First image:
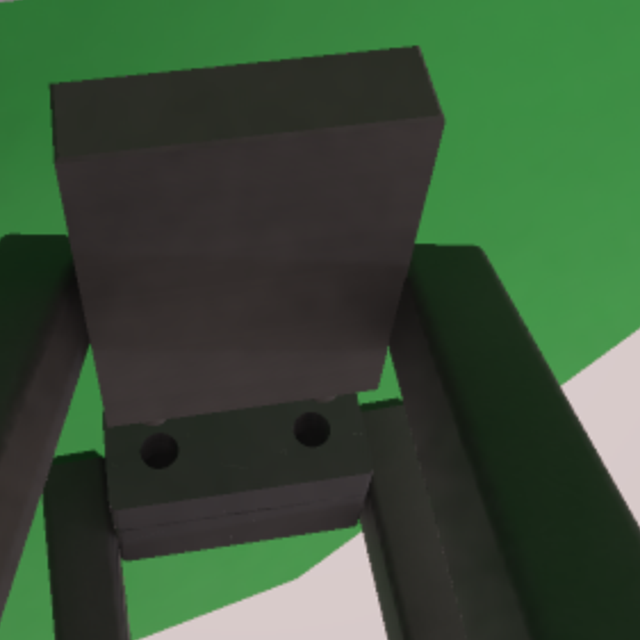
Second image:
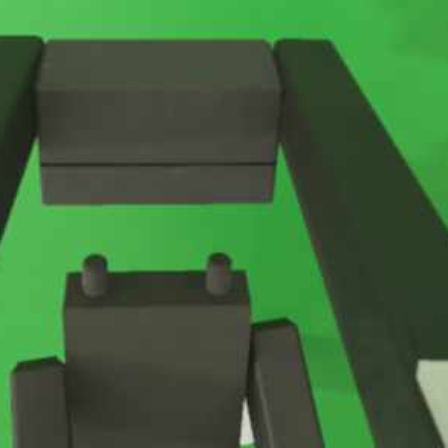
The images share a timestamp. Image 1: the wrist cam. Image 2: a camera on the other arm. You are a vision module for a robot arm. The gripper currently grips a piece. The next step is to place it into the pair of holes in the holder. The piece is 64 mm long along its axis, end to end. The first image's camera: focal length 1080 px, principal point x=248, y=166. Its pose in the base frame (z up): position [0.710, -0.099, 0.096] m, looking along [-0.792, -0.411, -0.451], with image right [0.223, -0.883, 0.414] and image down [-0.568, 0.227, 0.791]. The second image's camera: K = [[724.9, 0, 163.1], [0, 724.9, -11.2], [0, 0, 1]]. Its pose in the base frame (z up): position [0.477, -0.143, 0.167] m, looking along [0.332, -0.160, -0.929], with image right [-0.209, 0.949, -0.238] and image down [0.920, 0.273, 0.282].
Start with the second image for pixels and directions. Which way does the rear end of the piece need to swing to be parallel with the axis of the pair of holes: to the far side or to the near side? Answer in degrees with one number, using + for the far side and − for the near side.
0.4
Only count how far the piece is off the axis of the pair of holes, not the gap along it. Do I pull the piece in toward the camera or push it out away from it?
Push it out away from the camera, 2 mm.
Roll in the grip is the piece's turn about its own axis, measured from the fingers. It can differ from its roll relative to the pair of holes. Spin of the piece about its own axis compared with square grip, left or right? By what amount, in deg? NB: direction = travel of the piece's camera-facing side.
10.0° left
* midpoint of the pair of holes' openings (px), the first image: x=236, y=440
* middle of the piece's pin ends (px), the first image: x=238, y=399
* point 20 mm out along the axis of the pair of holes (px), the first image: x=237, y=380
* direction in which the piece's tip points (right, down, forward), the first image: [-0.02, 0.61, 0.79]
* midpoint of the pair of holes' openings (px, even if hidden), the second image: x=157, y=173
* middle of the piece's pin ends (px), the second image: x=157, y=260
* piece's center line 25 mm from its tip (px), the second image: x=156, y=352
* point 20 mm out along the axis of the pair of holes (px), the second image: x=155, y=256
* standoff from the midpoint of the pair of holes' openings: 19 mm
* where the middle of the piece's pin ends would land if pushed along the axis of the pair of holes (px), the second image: x=158, y=181
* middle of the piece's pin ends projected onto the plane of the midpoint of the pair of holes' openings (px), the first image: x=236, y=454
